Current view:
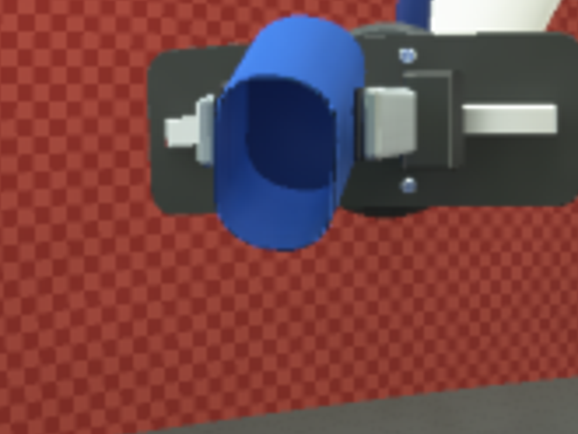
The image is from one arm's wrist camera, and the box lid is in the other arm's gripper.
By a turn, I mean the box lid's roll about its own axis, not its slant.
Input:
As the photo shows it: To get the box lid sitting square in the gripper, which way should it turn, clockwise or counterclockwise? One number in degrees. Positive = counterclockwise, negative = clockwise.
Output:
12

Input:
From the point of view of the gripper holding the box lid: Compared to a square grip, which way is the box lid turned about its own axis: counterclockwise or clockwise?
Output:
Counterclockwise
